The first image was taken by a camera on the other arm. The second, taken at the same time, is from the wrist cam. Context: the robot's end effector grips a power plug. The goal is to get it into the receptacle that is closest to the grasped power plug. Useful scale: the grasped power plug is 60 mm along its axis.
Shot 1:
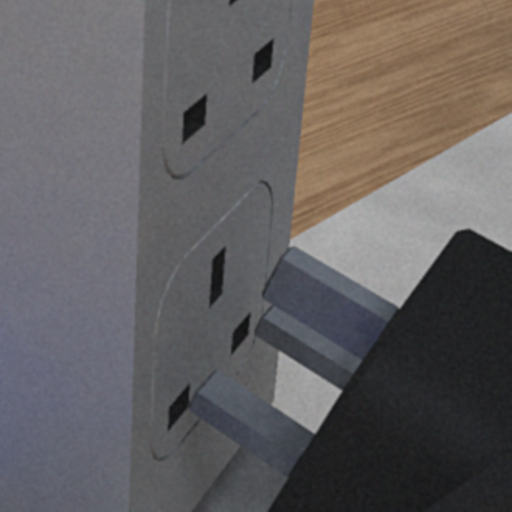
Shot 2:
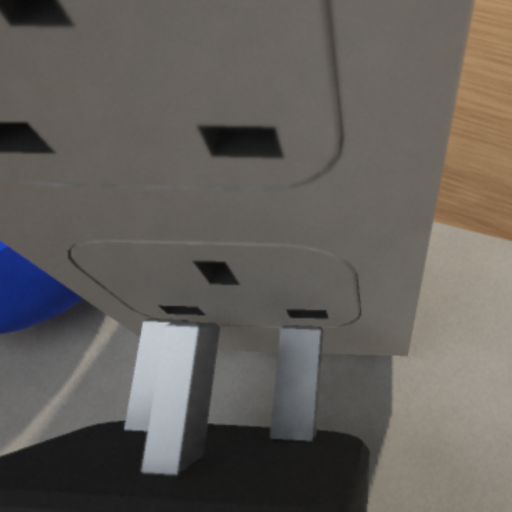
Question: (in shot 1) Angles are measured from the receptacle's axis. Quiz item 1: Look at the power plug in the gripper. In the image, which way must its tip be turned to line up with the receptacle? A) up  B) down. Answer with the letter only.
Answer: B
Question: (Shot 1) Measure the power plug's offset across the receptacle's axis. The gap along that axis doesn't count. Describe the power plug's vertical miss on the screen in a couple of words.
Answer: Too far up
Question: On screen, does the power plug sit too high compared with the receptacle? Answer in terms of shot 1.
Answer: Yes
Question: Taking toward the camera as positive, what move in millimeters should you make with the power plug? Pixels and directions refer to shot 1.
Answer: -2.5 mm
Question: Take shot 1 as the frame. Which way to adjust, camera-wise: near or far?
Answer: Far.
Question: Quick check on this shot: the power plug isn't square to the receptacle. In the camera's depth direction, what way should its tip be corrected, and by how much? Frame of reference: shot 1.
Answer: Away from the camera, 10°
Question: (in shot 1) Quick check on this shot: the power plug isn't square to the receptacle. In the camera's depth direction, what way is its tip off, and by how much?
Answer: Toward the camera, 10°
